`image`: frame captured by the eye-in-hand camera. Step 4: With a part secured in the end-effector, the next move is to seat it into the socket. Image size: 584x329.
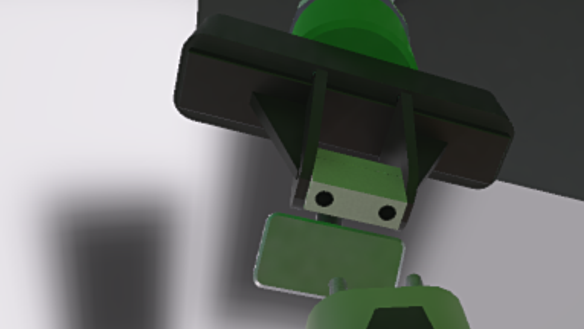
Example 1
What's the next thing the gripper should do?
Swing the part's rear end 4° to the left and 3° nearer to the camera, pivoting on its leading end. Twist it 13° clockwise, as seen from its rear end. Shift the part 4 mm to the left and 4 mm nearer to the camera. Then slide it straight in.
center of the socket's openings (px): [356, 206]
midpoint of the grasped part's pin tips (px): [375, 280]
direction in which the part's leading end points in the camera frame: [-0.20, -0.47, 0.86]

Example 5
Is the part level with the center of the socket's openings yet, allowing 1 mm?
no
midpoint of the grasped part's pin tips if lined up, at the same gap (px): [358, 269]
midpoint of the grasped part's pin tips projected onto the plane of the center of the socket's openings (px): [370, 216]
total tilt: 5°
